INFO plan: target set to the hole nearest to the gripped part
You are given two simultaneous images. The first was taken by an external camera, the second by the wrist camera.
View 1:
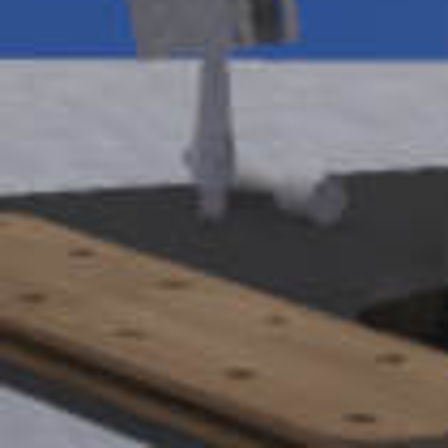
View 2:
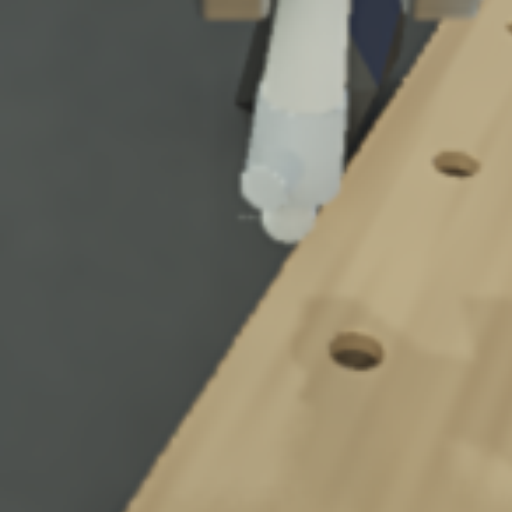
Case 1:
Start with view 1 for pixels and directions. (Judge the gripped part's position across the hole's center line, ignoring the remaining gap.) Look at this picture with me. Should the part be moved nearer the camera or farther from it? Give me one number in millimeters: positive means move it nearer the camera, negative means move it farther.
+4.9 mm
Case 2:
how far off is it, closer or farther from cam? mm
farther, 4.9 mm
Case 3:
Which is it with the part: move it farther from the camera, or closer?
Move it closer to the camera, 4.9 mm.
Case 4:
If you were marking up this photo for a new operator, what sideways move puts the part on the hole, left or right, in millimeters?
Left, 6.9 mm
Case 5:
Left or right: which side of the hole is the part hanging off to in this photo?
right
